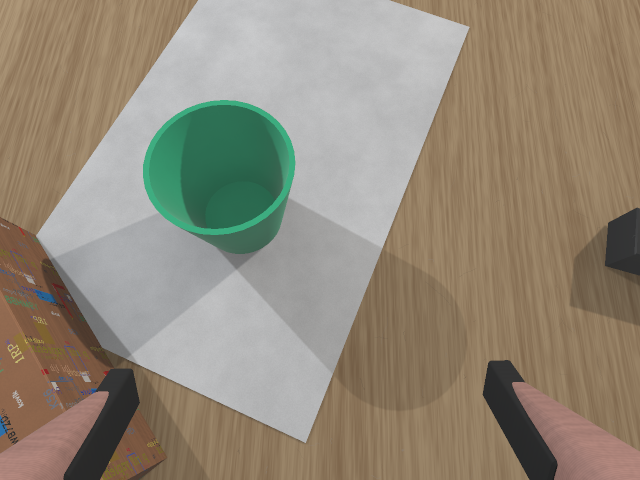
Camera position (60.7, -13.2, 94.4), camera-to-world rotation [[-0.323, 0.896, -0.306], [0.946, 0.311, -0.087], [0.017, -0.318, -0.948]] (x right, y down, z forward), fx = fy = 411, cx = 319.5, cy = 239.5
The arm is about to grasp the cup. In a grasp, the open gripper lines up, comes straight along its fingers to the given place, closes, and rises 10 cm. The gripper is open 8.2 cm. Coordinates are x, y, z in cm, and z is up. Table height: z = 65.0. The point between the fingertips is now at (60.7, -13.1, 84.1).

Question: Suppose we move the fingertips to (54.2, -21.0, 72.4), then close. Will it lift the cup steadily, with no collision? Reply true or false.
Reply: false

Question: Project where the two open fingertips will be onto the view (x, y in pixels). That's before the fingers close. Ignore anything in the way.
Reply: (146, 219) and (291, 217)

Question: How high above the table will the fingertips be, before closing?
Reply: 7.4 cm
